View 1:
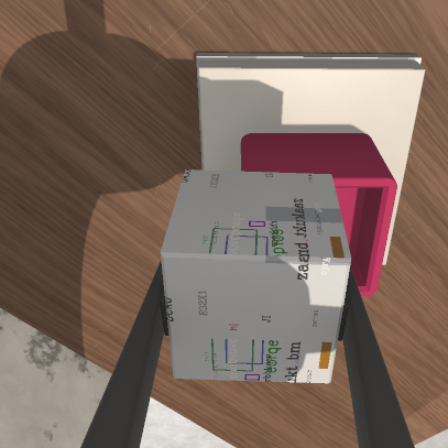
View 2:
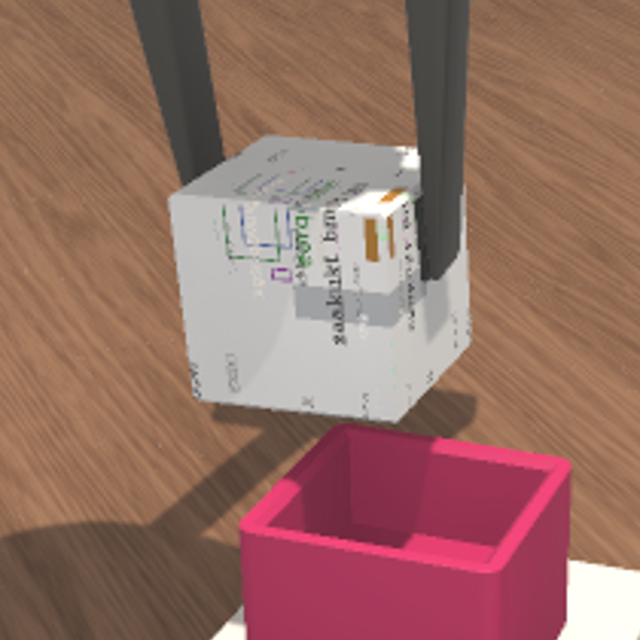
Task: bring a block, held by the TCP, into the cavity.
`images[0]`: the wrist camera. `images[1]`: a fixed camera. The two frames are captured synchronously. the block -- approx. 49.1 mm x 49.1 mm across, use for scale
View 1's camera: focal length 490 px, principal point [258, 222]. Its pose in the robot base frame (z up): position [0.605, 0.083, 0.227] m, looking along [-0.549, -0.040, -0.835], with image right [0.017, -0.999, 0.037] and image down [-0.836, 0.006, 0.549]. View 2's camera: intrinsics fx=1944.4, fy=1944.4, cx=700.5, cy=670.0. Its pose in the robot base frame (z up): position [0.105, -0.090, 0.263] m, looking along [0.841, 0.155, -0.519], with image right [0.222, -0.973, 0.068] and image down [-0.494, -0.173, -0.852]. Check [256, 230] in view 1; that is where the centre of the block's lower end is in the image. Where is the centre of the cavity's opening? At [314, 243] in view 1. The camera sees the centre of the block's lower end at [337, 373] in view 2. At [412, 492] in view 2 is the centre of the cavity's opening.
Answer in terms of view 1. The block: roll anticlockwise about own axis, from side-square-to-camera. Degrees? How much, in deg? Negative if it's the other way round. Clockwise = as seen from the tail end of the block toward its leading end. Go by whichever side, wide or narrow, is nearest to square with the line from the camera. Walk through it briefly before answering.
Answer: Across its leading end, its midline runs from [191, 228] to [321, 232]
Square to the camera, that would run from [191, 228] to [321, 232]
So it's rolled about 0°
Final answer: 0
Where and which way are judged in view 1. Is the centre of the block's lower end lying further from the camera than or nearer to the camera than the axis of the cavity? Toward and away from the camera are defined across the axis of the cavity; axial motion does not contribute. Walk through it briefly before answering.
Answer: View 1: leading end at [256, 230], cavity at [314, 243]
View 2: leading end at [337, 373], cavity at [412, 492]
Let g be the gap along the axis, d the offset away from view 1's camera, and s the offset to the right in view 1
s ≈ -21.5 mm
In view 1 it looks -9.0 mm out along the axis: 0.6 g + 0.8 d + 0.07 s = -9.0
In view 2 it looks 27.7 mm out along the axis: 0.9 g - 0.44 d - 0.08 s = 27.7
Solving: g = 17.8 mm, d = -22.7 mm
Final answer: Nearer
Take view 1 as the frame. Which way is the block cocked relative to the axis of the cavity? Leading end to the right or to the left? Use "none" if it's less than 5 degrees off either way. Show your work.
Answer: Leading end at [256, 230]
30 mm back along its center line: [255, 284]
If it were straight, that would be at [260, 284]
The difference has a component of 5.0 px to the left
At about 3.19 px/mm, that's 5.0 / 3.19 = 1.6 mm
Its tail end leans asin(1.6 / 30) = 3° that way, so its leading end points to the right
Final answer: none
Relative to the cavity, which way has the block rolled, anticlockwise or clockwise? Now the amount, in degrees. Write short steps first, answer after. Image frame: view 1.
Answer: Across its leading end, its midline runs from [191, 228] to [321, 232]
Matched to the cavity, that would run from [191, 229] to [321, 232]
So it's rolled about 1° clockwise
Final answer: Clockwise, 1 degree
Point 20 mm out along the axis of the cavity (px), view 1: [321, 273]
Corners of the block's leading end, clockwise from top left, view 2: [199, 400], [285, 328], [466, 347], [395, 423]
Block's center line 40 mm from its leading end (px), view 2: [323, 206]
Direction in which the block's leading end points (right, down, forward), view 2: [-0.02, 0.86, 0.51]
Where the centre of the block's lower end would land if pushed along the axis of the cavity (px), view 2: [339, 442]
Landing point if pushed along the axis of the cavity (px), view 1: [255, 205]
